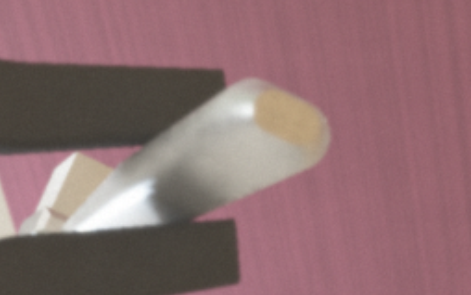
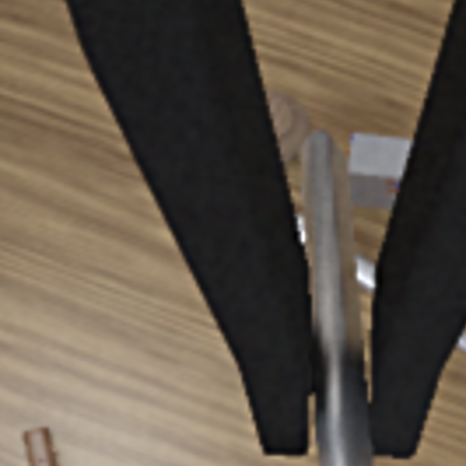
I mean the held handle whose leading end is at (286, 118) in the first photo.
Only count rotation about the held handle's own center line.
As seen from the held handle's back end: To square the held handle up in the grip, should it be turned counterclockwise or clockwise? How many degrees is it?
clockwise, 30 degrees
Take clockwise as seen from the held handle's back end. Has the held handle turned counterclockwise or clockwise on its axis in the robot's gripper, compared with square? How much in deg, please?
counterclockwise, 30 degrees
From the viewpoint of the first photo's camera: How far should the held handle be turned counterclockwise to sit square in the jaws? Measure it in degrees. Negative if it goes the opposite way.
+30
